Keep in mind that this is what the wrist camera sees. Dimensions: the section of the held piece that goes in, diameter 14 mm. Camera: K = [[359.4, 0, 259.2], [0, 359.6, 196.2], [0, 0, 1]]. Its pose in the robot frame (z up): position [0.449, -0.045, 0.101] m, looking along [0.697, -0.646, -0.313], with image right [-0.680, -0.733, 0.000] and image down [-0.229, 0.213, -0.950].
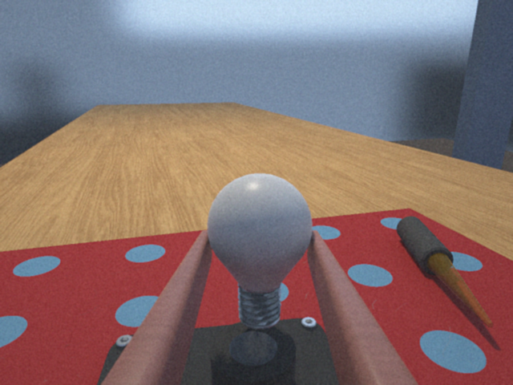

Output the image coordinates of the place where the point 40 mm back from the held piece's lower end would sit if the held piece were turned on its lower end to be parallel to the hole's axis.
[259, 200]

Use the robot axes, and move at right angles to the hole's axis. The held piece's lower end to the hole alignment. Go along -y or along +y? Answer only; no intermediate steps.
+y

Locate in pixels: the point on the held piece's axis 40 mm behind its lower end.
[259, 200]

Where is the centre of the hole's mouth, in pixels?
[253, 347]

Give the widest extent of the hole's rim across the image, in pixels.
48 px

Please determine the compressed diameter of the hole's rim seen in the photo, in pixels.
34 px

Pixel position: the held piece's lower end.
[259, 316]

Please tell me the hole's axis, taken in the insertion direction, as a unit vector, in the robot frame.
[0.00, 0.00, -1.00]

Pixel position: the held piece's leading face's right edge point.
[280, 316]

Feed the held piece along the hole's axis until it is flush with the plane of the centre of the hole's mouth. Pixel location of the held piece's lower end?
[259, 331]

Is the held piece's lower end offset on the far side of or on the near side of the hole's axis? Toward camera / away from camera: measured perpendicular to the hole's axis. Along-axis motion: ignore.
Far side

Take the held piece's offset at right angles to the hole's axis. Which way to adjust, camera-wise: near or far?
Near.

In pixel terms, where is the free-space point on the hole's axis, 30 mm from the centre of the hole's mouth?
[252, 261]

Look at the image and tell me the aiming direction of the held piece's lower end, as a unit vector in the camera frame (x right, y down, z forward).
[0.00, 0.95, 0.31]

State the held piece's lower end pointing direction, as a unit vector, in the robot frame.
[0.00, 0.00, -1.00]

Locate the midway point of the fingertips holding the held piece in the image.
[259, 244]

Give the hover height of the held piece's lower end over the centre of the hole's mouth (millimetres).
6 mm
